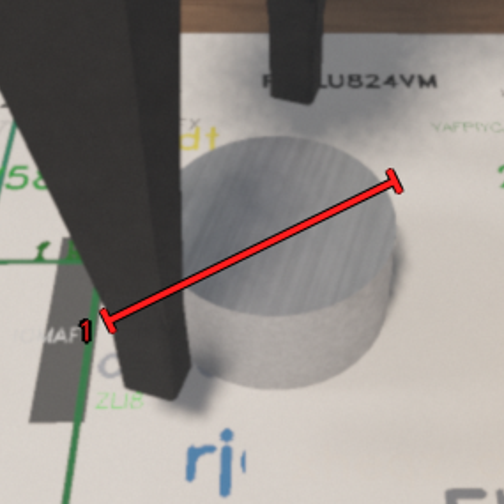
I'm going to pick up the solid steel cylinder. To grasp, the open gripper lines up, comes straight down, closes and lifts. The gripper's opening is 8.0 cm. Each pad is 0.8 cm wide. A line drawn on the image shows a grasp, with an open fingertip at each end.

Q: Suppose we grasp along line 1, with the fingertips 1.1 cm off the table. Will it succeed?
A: Yes
